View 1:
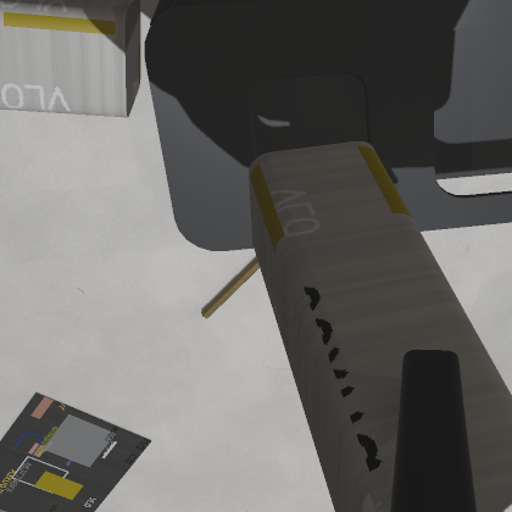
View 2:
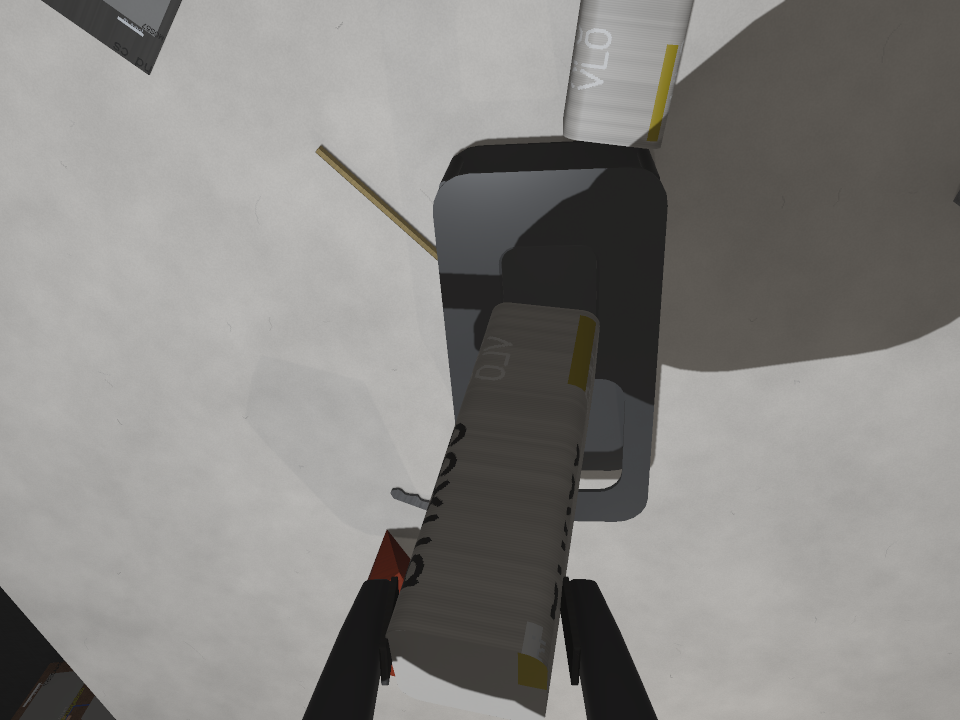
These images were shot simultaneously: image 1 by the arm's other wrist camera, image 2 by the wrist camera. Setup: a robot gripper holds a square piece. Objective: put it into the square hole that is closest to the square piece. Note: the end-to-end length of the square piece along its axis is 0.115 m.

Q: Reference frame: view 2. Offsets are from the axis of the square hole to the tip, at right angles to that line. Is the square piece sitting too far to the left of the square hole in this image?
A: Yes
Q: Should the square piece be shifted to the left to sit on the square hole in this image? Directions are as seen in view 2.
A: No
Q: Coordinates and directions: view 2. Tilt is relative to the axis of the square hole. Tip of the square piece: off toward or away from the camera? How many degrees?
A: Toward, 11°
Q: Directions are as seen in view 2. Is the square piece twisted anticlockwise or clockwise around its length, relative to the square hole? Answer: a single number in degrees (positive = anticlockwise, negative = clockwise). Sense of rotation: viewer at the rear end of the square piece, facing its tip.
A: -4
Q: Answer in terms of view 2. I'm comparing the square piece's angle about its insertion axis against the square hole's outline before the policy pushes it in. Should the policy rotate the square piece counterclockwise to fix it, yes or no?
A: Yes.
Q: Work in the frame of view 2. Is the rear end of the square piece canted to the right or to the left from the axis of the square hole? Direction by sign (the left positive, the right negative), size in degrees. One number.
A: 7
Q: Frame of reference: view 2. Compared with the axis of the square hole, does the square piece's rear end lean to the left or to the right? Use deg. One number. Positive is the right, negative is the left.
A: -7
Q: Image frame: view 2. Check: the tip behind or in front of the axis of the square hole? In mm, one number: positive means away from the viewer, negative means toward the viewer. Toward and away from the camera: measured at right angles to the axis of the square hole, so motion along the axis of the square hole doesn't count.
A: -0.9
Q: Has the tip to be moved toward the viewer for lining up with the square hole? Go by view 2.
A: No
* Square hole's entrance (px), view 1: (310, 129)
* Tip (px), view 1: (313, 199)
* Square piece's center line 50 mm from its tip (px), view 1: (364, 318)
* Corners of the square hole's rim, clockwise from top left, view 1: (247, 81), (363, 72), (369, 174), (260, 184)
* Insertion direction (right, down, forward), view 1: [-0.15, -0.47, 0.87]
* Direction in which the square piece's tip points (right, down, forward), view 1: [-0.34, -0.55, 0.76]
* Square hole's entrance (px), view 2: (549, 291)
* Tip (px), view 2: (544, 347)
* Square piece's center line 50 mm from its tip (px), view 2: (518, 460)
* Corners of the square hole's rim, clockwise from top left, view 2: (500, 249), (597, 246), (595, 332), (505, 333)
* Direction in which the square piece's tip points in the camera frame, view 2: [0.22, -0.66, 0.72]
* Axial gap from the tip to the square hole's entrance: 45.7 mm
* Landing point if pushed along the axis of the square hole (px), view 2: (546, 289)
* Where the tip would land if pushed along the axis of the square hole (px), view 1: (308, 132)
